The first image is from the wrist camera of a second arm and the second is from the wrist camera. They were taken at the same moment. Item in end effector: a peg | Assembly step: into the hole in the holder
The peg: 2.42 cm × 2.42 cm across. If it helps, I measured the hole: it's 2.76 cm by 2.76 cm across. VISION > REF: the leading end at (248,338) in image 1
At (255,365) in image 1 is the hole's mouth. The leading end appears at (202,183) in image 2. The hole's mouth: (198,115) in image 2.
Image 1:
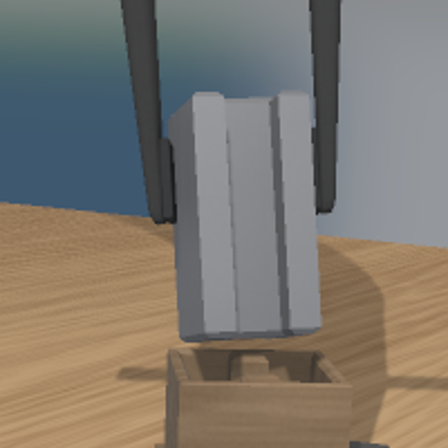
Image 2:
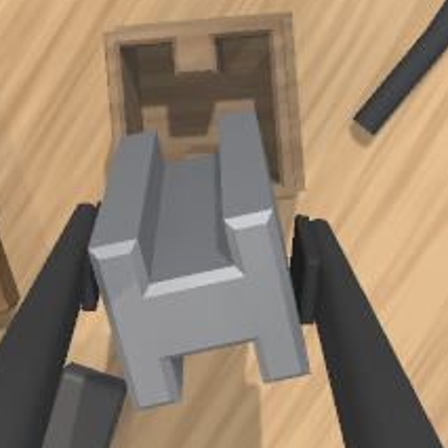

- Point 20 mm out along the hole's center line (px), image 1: (260,266)
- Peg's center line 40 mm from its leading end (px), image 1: (238,146)
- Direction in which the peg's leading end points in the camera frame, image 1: [0.05, 1.00, 0.02]
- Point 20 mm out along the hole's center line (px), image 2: (186,122)
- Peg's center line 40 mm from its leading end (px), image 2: (202,284)
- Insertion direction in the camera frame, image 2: [0.07, -0.03, 1.00]
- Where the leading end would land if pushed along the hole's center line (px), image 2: (204,180)
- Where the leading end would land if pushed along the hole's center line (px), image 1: (247,353)
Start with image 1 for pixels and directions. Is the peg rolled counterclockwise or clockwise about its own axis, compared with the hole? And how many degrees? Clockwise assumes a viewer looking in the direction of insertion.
Counterclockwise, 8°
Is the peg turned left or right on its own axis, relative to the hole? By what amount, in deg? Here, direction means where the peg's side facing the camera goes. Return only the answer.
Right, 8°
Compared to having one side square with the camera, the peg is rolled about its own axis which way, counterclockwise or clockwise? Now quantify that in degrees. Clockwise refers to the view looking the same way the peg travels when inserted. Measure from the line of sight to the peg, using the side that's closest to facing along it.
Counterclockwise, 15°
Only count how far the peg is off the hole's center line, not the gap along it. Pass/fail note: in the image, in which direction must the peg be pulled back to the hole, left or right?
Right
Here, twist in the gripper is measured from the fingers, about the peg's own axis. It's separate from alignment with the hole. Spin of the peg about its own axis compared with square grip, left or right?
Right
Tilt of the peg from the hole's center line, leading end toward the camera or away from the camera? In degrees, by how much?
Toward, 12°
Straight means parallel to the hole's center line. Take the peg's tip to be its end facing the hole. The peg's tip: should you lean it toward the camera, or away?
away
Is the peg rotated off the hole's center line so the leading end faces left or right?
Right
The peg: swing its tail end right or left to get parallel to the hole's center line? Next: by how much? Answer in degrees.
Right, 6°
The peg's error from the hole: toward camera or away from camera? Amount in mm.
Away from camera, 12.0 mm.
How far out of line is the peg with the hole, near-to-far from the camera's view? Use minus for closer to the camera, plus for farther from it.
+12.0 mm
